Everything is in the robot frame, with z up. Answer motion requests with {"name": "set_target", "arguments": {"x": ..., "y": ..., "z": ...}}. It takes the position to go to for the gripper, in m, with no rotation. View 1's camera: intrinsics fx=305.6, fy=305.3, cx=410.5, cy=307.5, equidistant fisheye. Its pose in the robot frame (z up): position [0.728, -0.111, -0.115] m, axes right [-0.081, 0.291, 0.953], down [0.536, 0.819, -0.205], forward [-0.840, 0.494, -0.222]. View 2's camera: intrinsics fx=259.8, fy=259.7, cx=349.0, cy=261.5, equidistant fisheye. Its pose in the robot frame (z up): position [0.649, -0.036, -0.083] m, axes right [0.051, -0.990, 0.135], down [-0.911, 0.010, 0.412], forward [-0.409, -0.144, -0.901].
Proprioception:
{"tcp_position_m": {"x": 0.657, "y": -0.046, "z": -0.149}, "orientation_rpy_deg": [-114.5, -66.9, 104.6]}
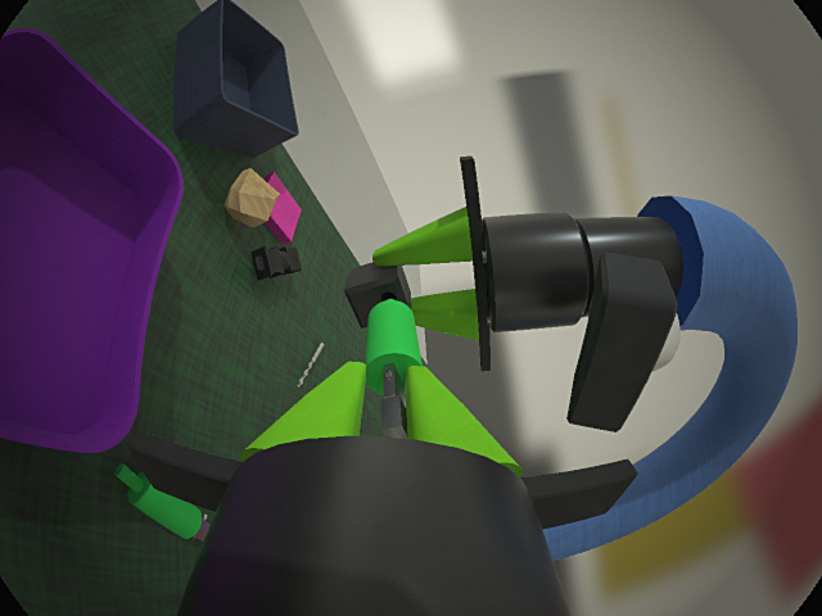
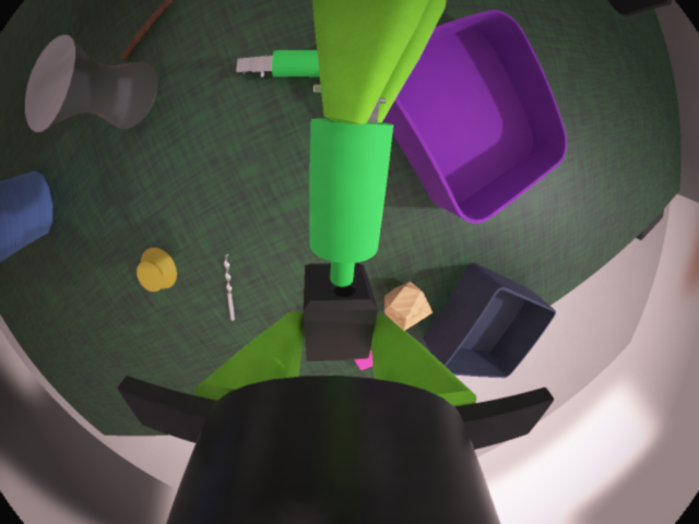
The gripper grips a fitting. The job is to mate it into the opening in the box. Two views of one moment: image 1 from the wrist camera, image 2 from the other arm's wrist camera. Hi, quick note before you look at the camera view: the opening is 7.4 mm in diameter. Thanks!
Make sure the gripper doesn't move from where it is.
{"name": "set_target", "arguments": {"x": 0.657, "y": -0.046, "z": -0.149}}
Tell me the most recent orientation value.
[-114.5, -66.9, 104.6]
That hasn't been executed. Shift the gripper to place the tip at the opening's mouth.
{"name": "set_target", "arguments": {"x": 0.652, "y": -0.047, "z": -0.150}}
